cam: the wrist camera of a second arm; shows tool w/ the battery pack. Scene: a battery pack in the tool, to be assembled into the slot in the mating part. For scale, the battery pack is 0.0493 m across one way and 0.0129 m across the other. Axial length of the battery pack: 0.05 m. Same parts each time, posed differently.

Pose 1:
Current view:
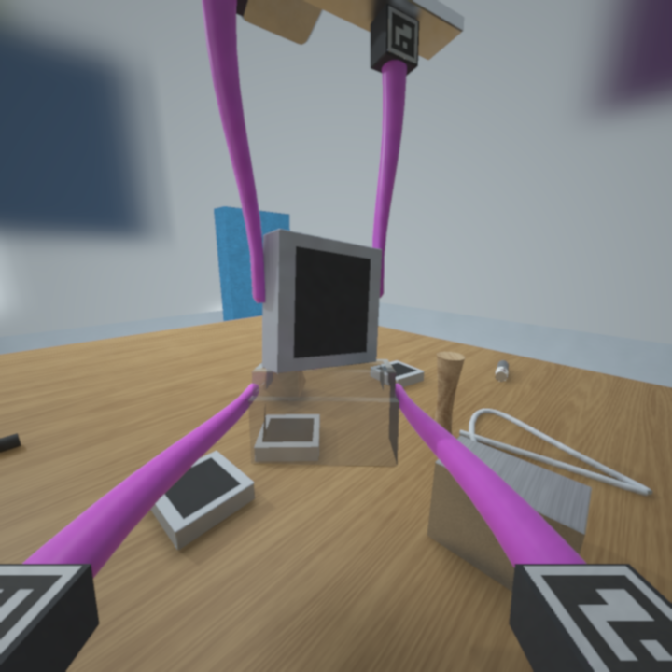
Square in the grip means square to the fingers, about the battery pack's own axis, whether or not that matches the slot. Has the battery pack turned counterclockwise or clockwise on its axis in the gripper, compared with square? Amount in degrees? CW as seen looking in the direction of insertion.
8 degrees counterclockwise
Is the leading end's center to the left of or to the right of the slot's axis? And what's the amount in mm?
0.6 mm left
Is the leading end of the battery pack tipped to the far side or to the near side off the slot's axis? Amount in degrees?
3 degrees to the near side
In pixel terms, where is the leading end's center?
[323, 364]
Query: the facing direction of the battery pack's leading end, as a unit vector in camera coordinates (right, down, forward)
[-0.03, 0.99, 0.10]

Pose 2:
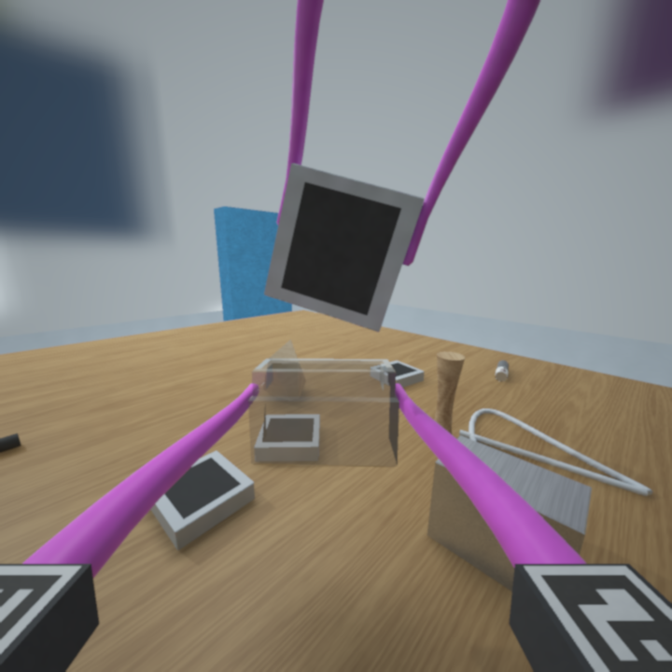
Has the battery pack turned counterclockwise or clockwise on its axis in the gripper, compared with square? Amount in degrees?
0 degrees
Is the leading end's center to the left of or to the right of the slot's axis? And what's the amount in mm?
0.4 mm left
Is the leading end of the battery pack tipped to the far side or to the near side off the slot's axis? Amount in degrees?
9 degrees to the far side
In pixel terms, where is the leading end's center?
[323, 310]
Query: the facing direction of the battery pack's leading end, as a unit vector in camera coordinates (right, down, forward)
[-0.27, 0.92, 0.29]

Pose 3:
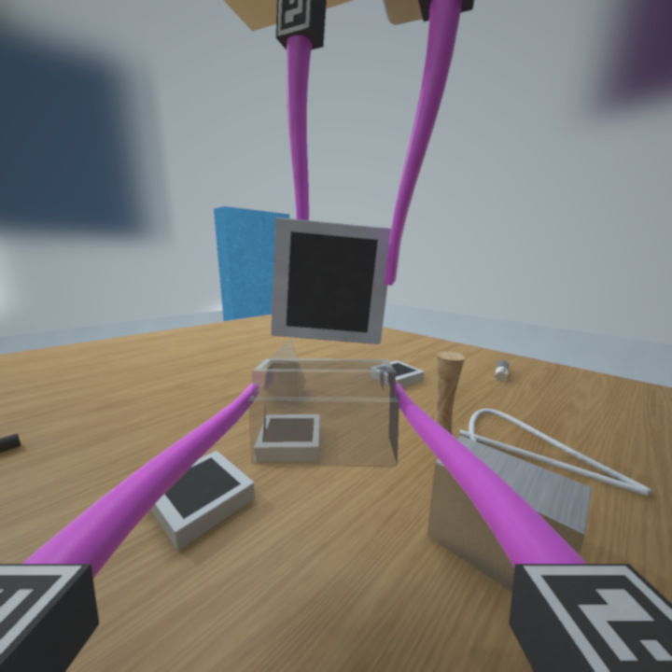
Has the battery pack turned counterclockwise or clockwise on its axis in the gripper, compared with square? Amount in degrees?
27 degrees counterclockwise
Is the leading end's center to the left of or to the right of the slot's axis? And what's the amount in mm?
0.6 mm right
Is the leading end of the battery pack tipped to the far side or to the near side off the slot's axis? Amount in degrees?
4 degrees to the far side
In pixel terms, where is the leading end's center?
[326, 337]
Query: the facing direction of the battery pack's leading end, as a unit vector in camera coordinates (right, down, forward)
[-0.09, 0.97, 0.22]
